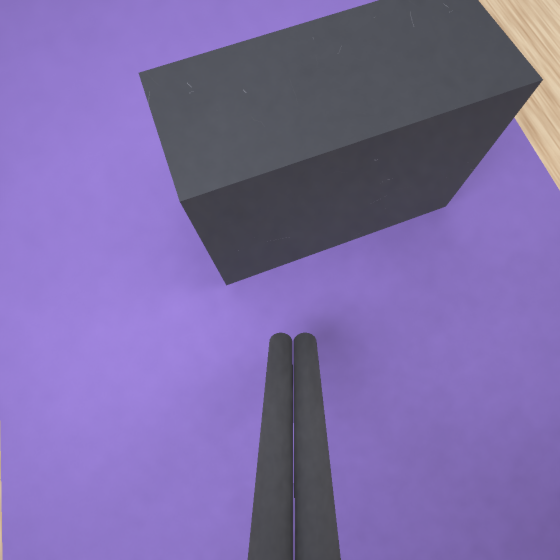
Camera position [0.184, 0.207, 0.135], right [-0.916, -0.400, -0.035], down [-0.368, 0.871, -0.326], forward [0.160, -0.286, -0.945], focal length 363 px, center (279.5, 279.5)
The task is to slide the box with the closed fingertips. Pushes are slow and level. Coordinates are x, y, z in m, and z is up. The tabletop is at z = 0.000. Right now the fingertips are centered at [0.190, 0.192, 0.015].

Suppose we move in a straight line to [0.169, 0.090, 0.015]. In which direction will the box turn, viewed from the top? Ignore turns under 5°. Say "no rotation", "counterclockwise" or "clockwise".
counterclockwise

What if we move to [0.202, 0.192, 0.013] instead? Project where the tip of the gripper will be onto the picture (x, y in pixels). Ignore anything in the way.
[261, 338]

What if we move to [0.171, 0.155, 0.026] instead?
[395, 263]

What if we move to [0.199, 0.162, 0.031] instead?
[306, 244]
